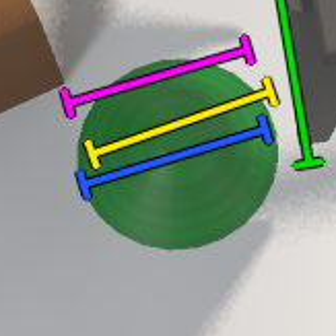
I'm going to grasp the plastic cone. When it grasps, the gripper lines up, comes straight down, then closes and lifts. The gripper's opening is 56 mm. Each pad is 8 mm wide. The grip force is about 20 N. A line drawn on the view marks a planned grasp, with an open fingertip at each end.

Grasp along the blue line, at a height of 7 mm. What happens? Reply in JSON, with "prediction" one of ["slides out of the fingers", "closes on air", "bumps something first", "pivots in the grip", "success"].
{"prediction": "slides out of the fingers"}
